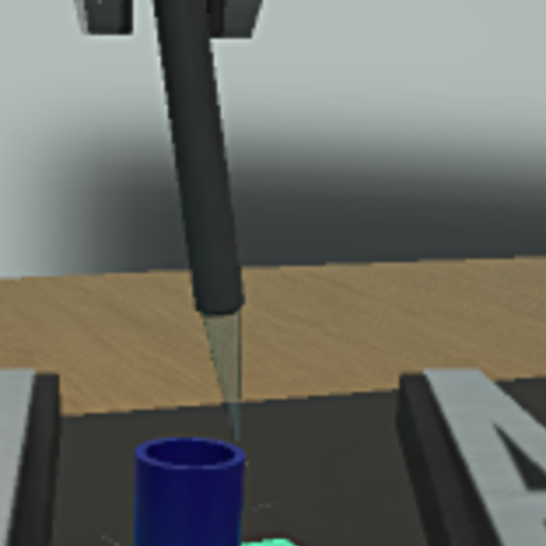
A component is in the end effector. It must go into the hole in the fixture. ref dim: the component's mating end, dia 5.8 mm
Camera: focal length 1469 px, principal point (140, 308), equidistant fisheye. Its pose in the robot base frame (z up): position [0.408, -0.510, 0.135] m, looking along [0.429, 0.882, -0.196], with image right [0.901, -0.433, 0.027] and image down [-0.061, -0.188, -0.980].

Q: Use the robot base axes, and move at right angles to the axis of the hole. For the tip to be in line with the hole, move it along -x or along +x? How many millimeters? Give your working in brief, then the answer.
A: Move right ≈ -6.9 mm, along [0.87, -0.49, 0.00]
Move farther from the camera ≈ -1.5 mm, along [0.49, 0.87, 0.00]
x: -6.9 × 0.87 + -1.5 × 0.49 = -6.7 mm
So: -x, 6.7 mm

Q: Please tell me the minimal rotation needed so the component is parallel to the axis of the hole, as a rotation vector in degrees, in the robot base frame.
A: [2, 10, 0]

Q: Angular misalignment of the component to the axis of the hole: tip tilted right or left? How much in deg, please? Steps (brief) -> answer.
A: Tip at (237, 440)
50 mm back along its center line: (193, 104)
If it were straight, that would be at (250, 100)
The difference has a component of 57.5 px left
At about 7.09 px/mm, that's 57.5 / 7.09 = 8.1 mm
Its top leans asin(8.1 / 50) = 9° that way, so its tip points right
So: right, 9 degrees

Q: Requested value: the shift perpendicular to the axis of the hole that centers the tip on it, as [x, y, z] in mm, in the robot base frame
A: [-6.8, 2.0, 0.0]
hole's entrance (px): (190, 452)
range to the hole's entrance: 21.7 cm
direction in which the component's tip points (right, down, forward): [0.14, 0.96, 0.24]
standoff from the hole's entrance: 1.7 mm
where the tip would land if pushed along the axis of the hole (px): (236, 451)
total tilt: 10 degrees
